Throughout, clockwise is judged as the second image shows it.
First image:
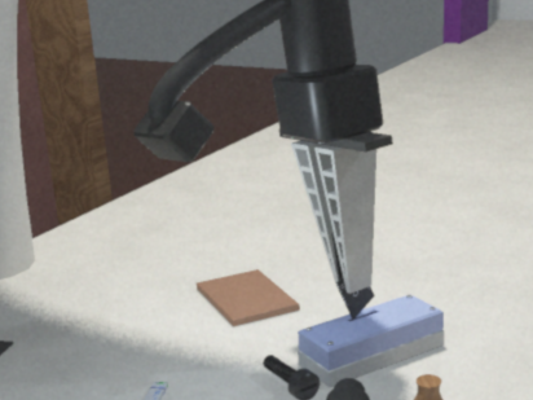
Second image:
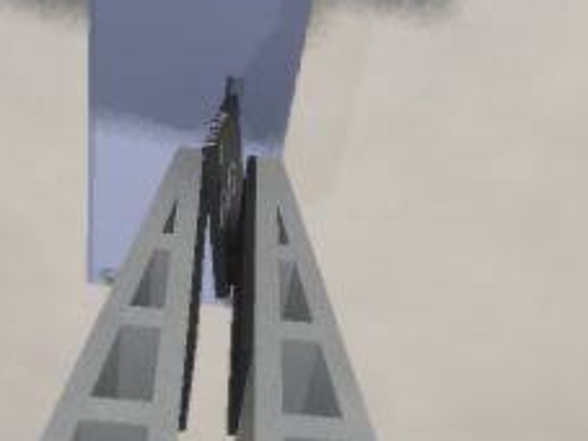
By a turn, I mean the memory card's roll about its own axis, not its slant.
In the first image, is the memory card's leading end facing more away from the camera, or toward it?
away
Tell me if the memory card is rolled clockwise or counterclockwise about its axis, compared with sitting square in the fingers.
counterclockwise
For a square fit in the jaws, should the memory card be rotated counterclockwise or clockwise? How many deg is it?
11° clockwise
